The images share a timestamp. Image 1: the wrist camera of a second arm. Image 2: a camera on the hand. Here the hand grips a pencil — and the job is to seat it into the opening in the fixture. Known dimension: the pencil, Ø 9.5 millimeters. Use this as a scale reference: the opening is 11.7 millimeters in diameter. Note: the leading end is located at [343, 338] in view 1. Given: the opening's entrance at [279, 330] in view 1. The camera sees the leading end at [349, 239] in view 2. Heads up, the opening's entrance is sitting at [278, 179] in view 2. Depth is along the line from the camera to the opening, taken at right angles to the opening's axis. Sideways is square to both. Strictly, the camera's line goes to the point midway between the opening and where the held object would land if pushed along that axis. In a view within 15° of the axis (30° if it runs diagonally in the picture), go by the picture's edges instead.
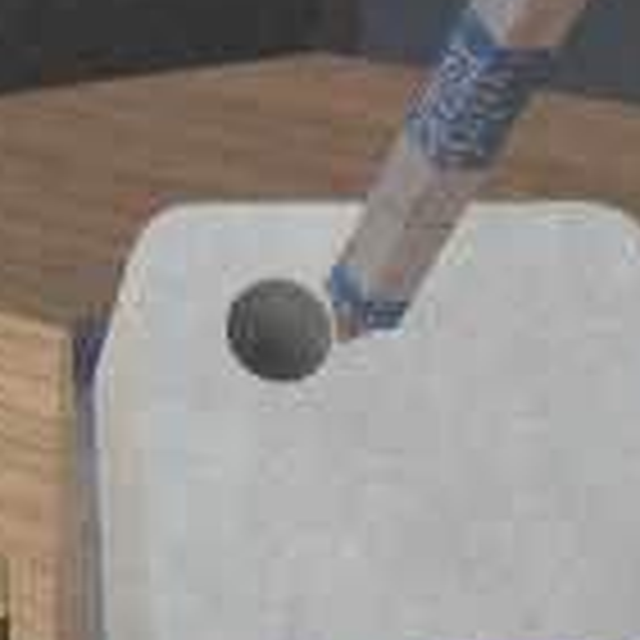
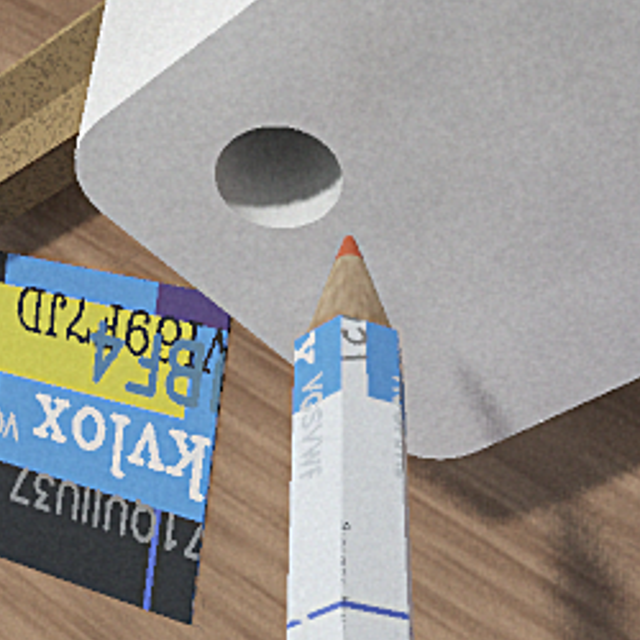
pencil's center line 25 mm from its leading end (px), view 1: [392, 246]
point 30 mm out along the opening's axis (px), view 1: [328, 220]
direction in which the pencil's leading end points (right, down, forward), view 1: [-0.12, 0.56, 0.82]
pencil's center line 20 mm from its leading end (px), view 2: [350, 415]
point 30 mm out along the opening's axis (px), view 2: [263, 437]
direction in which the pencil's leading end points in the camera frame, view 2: [-0.02, -0.82, 0.57]
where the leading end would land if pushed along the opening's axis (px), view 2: [349, 179]
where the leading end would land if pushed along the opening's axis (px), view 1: [329, 365]
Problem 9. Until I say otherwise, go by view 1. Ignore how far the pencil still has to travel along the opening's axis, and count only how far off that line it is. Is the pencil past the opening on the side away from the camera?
No
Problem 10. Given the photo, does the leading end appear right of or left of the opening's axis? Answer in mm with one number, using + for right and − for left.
6.4
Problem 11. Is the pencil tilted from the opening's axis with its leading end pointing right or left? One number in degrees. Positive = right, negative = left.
-1
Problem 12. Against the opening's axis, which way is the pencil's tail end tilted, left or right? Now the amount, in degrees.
1° right
